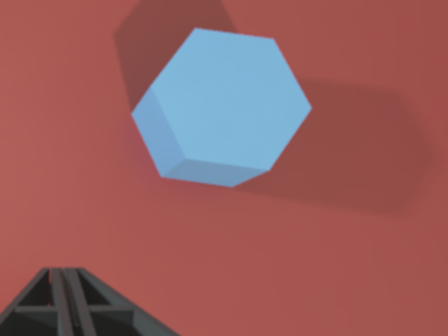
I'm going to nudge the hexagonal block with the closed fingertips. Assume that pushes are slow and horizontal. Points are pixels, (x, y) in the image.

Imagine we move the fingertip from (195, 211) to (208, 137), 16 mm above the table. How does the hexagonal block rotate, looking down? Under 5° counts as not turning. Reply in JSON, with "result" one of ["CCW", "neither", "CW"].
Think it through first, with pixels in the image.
In the image, it goes mostly up.
The center of mass is at (214, 111).
The push's line passes through the center of mass.
Pushing up, through the center of mass, slides it with almost no turn.
Answer: {"result": "neither"}
